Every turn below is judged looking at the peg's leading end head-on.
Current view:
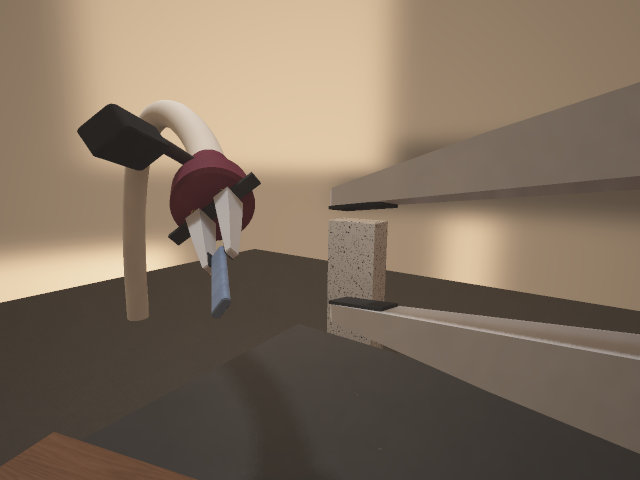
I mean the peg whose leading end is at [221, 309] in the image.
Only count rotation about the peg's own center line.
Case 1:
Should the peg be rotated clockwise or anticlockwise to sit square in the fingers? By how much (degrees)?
clockwise, 16.1°

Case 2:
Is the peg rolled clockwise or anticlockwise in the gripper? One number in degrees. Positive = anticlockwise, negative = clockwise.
16.1
